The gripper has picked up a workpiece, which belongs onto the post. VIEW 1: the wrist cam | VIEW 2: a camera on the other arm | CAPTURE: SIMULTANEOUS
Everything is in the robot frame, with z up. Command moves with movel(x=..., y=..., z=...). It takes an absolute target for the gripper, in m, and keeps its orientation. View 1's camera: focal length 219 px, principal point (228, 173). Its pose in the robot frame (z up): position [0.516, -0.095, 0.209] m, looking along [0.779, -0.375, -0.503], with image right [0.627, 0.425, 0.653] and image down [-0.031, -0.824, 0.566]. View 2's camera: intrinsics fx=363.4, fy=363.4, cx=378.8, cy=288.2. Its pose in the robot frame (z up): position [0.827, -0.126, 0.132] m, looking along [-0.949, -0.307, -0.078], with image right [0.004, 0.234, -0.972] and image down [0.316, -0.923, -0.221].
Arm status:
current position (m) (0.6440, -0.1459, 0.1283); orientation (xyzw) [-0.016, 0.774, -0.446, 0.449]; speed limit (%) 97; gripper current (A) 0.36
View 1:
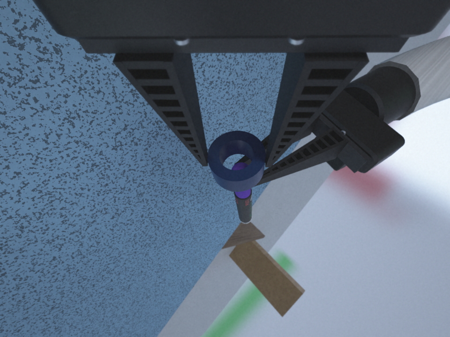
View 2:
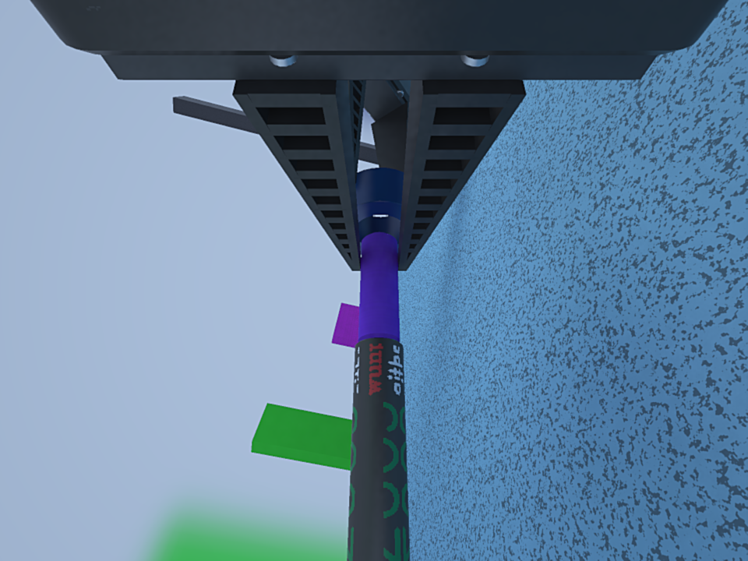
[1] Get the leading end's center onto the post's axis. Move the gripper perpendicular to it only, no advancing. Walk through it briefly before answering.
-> Now at (0.6440, -0.1459, 0.1283)
Move by (0.0015, 0.0015, 0.0009)
x: 0.6440 + 0.0015 = 0.6455
y: -0.1459 + 0.0015 = -0.1444
z: 0.1283 + 0.0009 = 0.1292
=> movel(x=0.6455, y=-0.1444, z=0.1292)
